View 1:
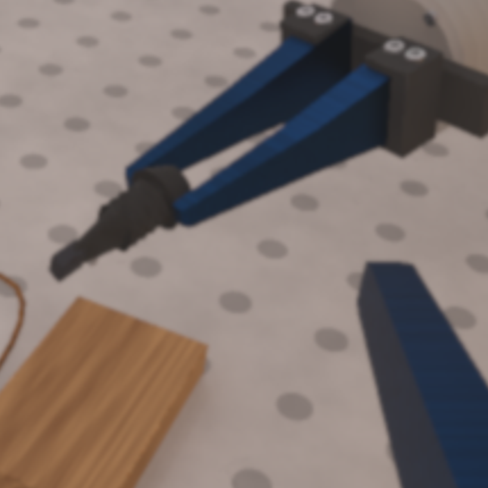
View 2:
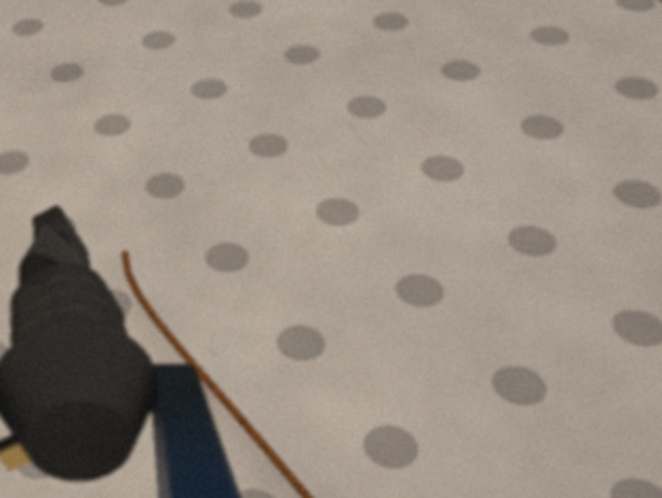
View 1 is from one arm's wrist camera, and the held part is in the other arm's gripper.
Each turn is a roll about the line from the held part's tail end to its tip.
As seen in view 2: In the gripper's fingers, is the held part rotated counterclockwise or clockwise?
Counterclockwise
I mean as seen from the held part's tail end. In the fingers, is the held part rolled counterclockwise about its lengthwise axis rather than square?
Yes
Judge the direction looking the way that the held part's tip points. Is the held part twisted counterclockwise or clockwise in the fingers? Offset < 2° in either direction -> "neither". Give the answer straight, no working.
Counterclockwise
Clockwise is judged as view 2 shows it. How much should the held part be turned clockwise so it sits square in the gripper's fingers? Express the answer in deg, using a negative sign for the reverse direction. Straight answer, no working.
+28
